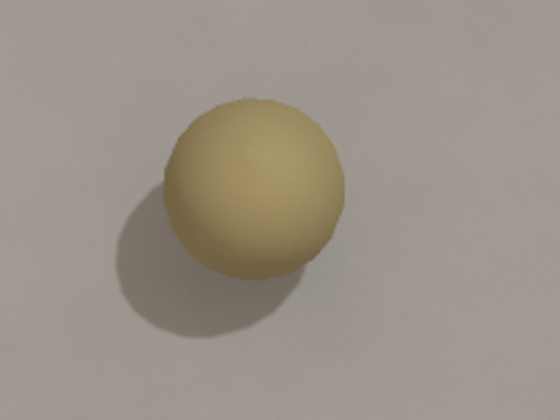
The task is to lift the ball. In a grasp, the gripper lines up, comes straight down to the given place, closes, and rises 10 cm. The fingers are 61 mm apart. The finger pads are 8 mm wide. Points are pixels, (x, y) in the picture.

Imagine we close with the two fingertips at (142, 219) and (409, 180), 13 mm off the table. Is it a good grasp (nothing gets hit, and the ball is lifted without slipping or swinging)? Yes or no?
Yes
